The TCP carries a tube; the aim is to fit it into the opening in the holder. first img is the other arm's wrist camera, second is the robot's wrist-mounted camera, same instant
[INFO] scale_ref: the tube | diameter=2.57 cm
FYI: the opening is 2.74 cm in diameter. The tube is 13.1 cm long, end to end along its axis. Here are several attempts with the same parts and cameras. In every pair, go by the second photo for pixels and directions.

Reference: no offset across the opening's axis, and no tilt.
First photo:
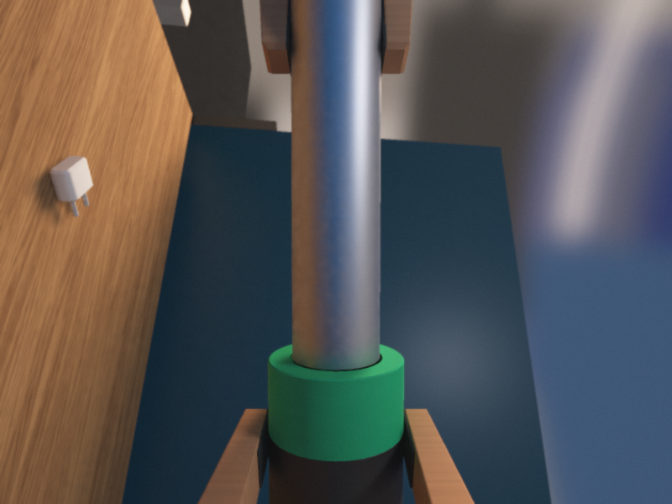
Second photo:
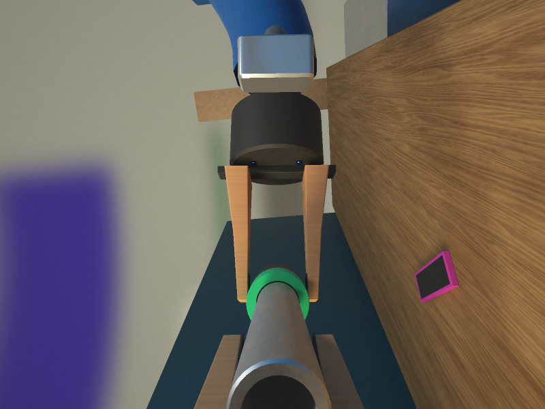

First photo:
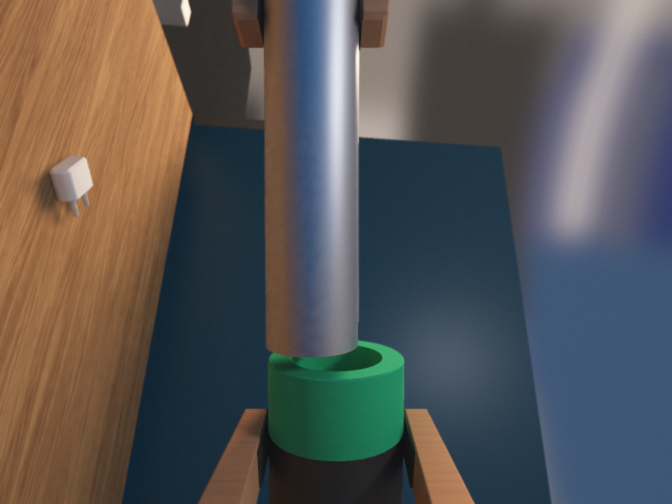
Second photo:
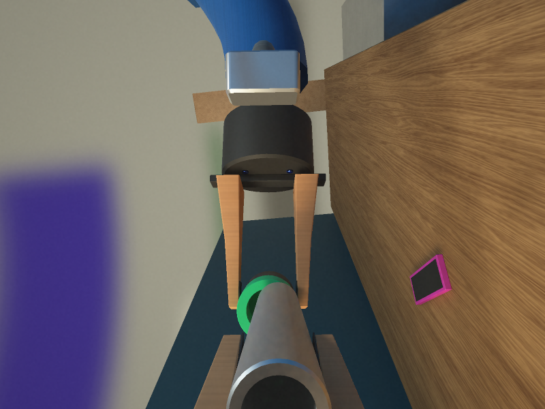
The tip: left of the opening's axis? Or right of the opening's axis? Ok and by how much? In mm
Right, 7 mm
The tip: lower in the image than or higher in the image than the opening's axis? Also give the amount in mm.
Higher, 6 mm
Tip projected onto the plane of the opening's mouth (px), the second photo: (277, 301)
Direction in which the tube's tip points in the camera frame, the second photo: [0.01, 0.09, 1.00]

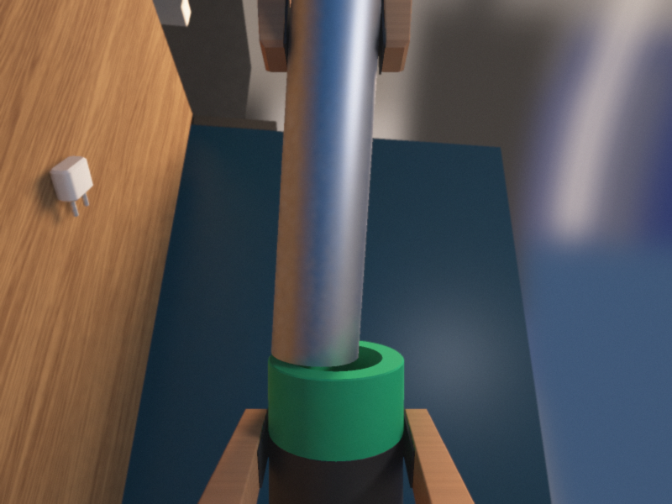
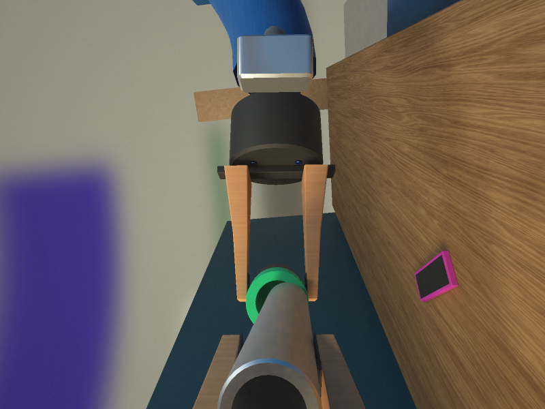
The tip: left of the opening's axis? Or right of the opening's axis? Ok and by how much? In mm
Right, 6 mm
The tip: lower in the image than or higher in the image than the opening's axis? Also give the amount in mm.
0 mm
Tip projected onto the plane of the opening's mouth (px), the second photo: (287, 302)
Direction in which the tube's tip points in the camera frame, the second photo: [0.08, 0.09, 0.99]

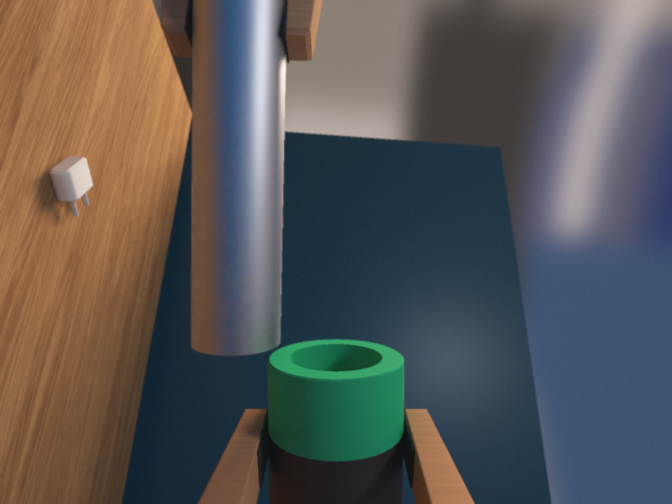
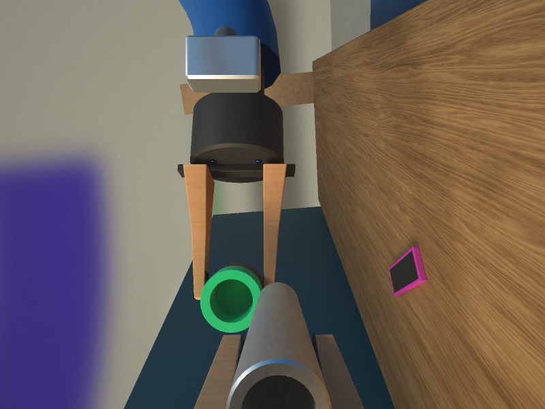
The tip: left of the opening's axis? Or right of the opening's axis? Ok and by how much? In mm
Right, 30 mm
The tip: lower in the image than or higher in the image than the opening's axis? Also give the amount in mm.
Lower, 1 mm
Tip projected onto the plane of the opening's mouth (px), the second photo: (277, 301)
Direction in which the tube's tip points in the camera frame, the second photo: [0.01, 0.09, 1.00]
